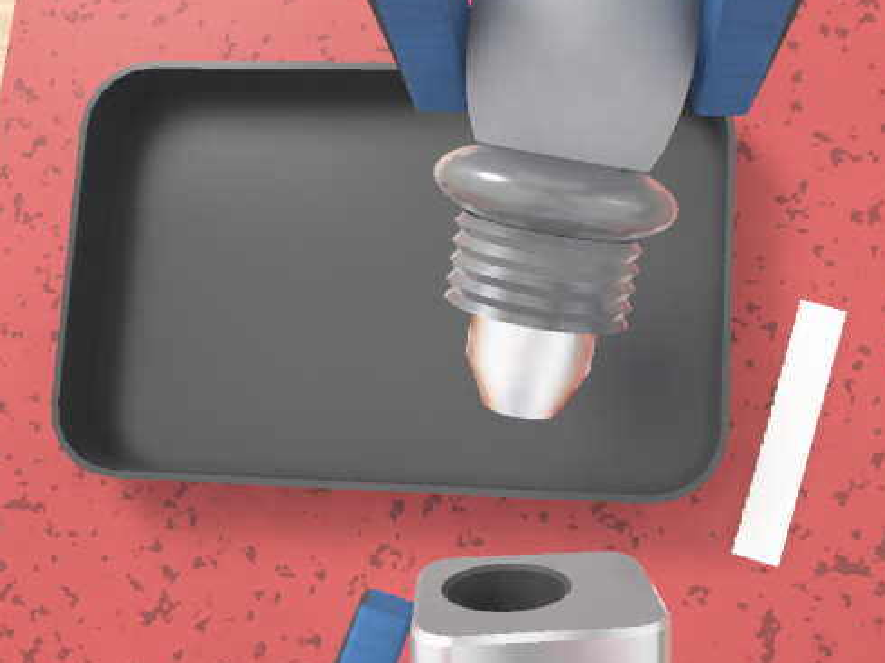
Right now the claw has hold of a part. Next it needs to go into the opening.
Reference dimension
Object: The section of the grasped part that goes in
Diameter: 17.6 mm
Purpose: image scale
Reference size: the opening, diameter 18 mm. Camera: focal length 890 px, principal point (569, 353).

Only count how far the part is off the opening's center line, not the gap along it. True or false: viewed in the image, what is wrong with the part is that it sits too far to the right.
True

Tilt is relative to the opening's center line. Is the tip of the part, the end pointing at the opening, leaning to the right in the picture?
No

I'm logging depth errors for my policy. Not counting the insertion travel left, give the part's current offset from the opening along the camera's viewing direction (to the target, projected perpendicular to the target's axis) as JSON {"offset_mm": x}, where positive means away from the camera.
{"offset_mm": -4.3}

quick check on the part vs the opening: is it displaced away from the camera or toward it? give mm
toward the camera, 4.3 mm

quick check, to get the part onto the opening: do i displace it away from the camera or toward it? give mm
away from the camera, 4.3 mm

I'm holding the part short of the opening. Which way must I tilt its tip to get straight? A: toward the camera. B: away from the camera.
A

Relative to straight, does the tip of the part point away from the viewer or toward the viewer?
away
